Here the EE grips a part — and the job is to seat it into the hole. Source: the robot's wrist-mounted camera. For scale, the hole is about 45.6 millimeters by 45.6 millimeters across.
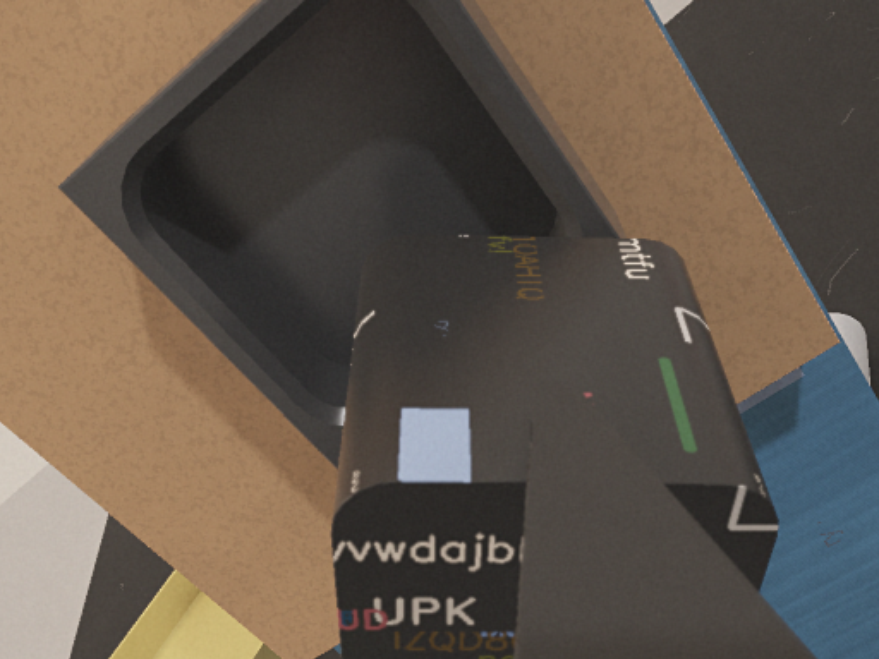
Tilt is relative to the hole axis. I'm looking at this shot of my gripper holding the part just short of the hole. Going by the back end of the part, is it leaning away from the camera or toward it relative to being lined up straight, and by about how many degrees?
Away from the camera, 7°
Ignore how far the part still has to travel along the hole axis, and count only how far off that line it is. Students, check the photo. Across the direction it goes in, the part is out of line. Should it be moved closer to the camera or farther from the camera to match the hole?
Closer
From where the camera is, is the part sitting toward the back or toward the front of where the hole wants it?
back
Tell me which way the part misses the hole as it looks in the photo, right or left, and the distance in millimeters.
Right, 22.5 millimeters
